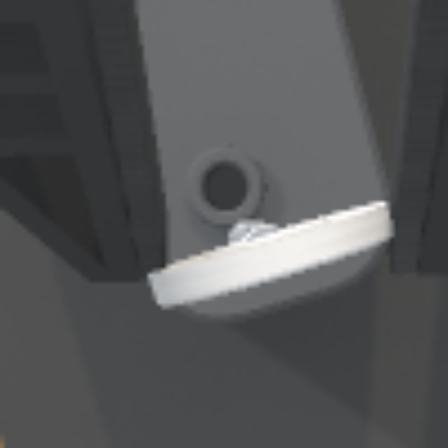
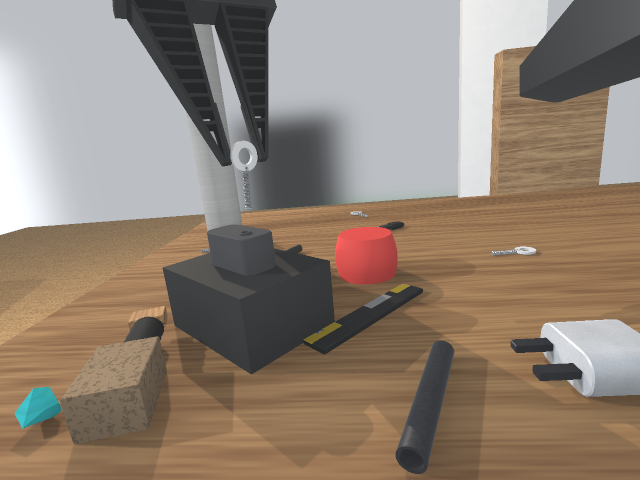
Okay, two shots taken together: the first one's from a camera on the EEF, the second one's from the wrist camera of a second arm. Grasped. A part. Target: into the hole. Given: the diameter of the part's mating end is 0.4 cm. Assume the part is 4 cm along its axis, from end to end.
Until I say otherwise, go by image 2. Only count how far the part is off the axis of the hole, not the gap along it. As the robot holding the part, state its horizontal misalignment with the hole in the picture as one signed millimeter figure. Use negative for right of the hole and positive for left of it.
-3.9 mm
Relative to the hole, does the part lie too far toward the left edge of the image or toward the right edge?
It lies too far toward the right edge.
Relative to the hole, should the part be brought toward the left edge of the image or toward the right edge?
It should be brought toward the left edge.
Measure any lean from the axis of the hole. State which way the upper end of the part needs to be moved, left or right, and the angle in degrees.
Left, 3.5 degrees
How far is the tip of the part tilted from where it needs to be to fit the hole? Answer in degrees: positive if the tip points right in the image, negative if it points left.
-3.5°
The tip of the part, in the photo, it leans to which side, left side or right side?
left
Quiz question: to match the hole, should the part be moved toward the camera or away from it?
Away from it
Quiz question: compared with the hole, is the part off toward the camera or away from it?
Toward it
